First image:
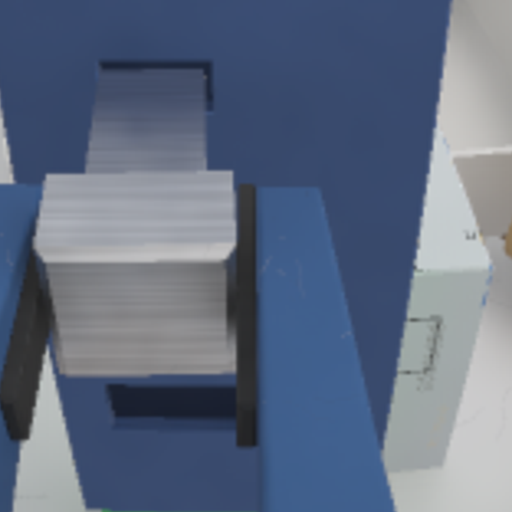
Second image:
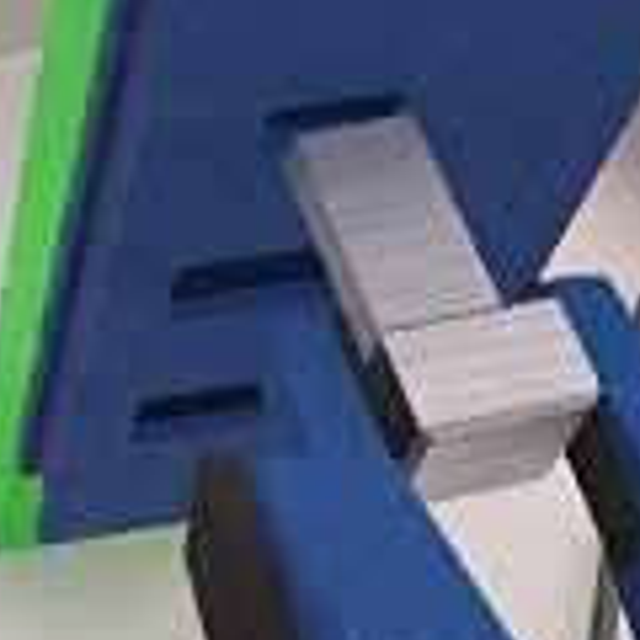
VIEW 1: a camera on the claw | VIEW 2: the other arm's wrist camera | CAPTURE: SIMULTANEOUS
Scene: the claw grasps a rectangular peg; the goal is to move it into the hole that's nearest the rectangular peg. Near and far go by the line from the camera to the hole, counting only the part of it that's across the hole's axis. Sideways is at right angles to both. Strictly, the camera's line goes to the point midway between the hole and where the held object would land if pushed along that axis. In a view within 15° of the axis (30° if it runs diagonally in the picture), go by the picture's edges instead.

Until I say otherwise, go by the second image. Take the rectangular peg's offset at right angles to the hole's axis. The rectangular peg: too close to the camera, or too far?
Too close
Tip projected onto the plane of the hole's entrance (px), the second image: (335, 111)
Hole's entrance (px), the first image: (155, 87)

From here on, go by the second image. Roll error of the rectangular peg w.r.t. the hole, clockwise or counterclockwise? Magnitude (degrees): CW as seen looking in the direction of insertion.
0°
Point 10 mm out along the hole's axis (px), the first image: (148, 136)
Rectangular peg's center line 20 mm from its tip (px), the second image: (421, 307)

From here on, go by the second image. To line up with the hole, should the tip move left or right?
Left

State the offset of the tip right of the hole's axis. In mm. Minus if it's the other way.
1
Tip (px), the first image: (152, 90)
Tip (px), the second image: (346, 140)
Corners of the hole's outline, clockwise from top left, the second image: (271, 112), (404, 91), (387, 133), (257, 153)
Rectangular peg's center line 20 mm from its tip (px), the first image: (146, 200)
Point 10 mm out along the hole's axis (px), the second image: (361, 203)

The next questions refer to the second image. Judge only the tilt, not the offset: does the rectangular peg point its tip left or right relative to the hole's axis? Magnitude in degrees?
3° left

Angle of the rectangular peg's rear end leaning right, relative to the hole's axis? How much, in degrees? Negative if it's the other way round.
3
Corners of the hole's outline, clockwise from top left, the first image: (96, 61), (211, 61), (212, 112), (101, 112)
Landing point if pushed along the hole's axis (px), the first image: (155, 73)
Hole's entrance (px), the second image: (330, 123)

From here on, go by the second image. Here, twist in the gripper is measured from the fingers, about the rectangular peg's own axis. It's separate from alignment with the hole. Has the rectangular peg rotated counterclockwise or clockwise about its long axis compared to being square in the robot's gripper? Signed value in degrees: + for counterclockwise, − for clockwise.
0

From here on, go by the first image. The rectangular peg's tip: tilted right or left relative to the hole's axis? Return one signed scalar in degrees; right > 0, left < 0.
-3
